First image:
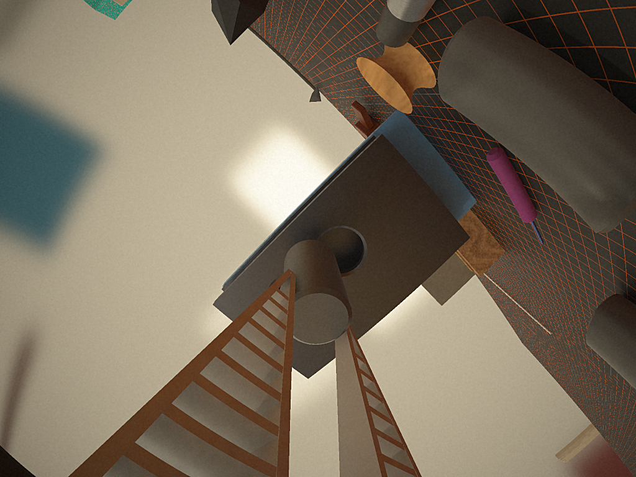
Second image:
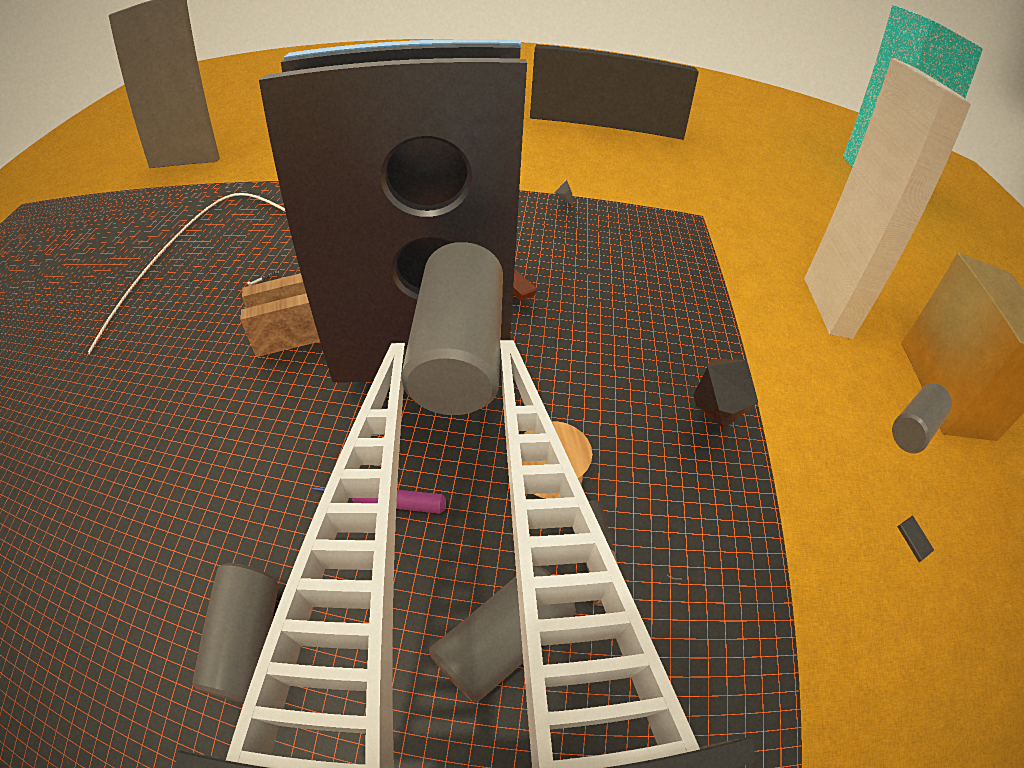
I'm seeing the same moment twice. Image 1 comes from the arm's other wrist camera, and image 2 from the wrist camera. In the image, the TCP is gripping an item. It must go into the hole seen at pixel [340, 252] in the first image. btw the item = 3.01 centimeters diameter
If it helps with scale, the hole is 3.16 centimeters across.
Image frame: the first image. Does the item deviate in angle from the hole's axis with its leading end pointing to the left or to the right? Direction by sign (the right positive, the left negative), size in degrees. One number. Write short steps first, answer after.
Leading end at [310, 262]
50 mm back along its center line: [316, 308]
If it were straight, that would be at [310, 301]
The difference has a component of 4.4 px to the right
At about 2.25 px/mm, that's 4.4 / 2.25 = 2.0 mm
Its tail end leans asin(2.0 / 50) = 2° that way, so its leading end points to the left
=> -2
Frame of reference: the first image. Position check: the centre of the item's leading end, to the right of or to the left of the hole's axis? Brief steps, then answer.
Leading end at [310, 262], hole at [340, 252]
Gap along the axis ≈ 19.8 mm
Pushed straight in, it lands at [309, 252]
Its miss has a component of 30.3 px to the left
Scale that way ≈ 1.55 px/mm
Offset = 30.3 / 1.55 = 19.5 mm
=> Left
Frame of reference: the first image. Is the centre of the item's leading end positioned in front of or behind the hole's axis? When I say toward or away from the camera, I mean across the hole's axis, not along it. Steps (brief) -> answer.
The first image: leading end at [310, 262], hole at [340, 252]
The second image: leading end at [464, 272], hole at [431, 271]
Let g be the gap along the axis, d the offset away from the first image's camera, and s the offset to the right in the first image
s ≈ -19.5 mm
In the first image it looks 1.0 mm out along the axis: 0.33 g + 0.93 d + 0.13 s = 1.0
In the second image it looks -0.5 mm out along the axis: 0.6 g - 0.4 d + 0.69 s = -0.5
Solving: g = 19.5 mm, d = -3.1 mm
=> In front
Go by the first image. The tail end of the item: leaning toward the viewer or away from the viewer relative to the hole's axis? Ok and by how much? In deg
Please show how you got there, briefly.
Leading end at [310, 262]
50 mm back along its center line: [316, 308]
If it were straight, that would be at [310, 301]
The difference has a component of 7.2 px away from the viewer
At about 1.99 px/mm, that's 7.2 / 1.99 = 3.6 mm
Its tail end leans asin(3.6 / 50) = 4° that way, so its leading end points toward the viewer
=> 4° away
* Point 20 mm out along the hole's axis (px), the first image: [343, 262]
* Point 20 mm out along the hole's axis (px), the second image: [429, 300]
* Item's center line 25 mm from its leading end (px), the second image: [458, 314]
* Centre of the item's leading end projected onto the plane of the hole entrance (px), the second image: [464, 243]
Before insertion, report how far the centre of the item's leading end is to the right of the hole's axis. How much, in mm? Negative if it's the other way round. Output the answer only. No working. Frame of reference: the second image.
13.2
